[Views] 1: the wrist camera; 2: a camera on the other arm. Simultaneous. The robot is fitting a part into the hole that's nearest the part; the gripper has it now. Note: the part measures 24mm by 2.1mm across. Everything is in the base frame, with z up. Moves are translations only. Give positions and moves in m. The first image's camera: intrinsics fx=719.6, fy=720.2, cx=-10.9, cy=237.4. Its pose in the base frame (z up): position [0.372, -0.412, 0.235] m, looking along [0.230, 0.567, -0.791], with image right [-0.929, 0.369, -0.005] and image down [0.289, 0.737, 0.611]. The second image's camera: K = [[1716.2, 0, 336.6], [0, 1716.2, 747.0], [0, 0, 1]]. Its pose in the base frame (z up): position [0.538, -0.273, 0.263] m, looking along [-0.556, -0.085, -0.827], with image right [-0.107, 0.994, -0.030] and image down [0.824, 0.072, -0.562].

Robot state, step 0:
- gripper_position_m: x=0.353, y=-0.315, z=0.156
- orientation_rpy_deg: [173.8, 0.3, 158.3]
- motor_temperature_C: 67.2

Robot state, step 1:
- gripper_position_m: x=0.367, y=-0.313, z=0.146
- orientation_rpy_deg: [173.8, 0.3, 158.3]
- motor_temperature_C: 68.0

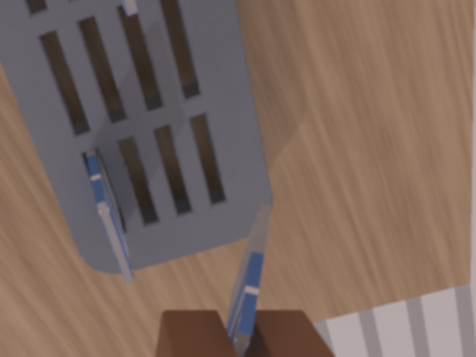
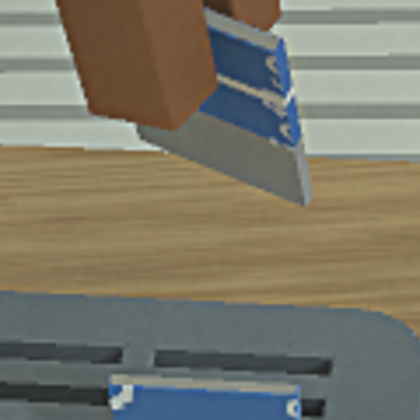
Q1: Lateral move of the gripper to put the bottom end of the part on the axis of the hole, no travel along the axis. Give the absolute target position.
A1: x=0.367, y=-0.313, z=0.146
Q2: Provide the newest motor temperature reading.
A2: 68.0 C
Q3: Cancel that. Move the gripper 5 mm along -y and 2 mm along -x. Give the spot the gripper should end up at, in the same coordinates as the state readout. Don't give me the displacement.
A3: x=0.365, y=-0.318, z=0.146
